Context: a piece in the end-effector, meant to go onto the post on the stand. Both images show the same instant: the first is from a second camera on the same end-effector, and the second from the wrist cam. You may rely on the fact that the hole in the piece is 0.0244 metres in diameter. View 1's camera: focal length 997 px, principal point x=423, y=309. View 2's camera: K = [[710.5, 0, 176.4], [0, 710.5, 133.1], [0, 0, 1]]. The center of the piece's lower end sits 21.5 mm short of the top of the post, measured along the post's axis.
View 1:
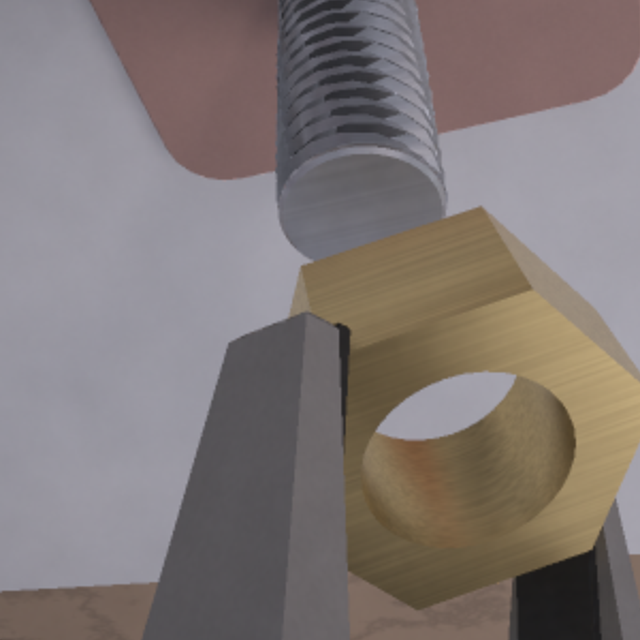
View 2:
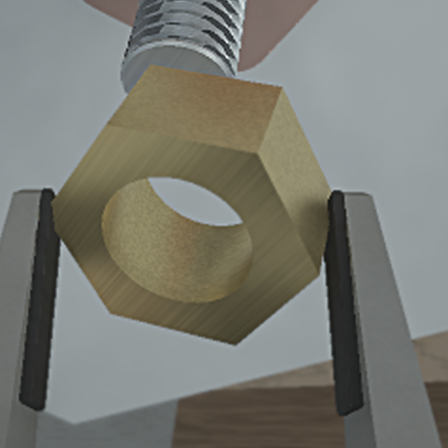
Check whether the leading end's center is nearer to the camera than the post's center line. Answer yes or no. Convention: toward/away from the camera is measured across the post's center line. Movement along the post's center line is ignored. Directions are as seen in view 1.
No
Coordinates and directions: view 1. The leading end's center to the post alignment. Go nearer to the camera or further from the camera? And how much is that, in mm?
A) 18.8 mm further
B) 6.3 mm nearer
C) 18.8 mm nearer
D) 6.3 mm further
B
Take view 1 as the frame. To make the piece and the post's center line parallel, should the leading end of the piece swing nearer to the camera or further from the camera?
Nearer
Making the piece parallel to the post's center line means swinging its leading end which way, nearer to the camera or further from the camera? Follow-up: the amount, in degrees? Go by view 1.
Nearer, 17°
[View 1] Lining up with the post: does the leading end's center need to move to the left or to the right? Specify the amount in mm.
Left, 6.8 mm
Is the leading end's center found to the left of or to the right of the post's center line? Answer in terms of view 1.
Right
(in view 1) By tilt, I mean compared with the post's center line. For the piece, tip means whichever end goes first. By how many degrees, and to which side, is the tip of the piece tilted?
8° to the left
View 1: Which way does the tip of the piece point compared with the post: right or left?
Left
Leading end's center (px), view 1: x=430, y=362
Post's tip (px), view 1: x=363, y=216
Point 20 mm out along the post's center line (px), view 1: x=372, y=327
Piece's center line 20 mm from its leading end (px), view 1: x=469, y=462
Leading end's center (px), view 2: x=208, y=170
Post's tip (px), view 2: x=176, y=86
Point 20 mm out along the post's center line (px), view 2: x=159, y=163
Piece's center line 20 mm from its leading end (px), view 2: x=176, y=241
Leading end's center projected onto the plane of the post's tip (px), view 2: x=221, y=85
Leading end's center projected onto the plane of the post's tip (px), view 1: x=415, y=243
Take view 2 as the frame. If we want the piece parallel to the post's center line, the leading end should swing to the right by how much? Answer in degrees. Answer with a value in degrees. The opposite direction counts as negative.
-10
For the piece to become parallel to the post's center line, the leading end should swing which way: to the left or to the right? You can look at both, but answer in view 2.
Left
